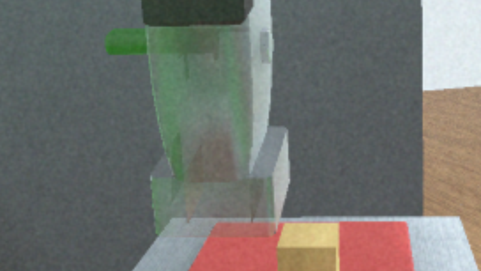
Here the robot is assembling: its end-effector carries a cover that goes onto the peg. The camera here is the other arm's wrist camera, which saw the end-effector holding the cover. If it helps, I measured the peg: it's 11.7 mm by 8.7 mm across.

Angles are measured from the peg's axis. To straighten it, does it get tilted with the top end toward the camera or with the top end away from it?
Top away
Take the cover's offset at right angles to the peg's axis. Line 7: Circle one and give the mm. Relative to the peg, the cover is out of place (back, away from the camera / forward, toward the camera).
Back, away from the camera, 1.6 mm
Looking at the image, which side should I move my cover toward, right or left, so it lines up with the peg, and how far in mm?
Right, 12.5 mm
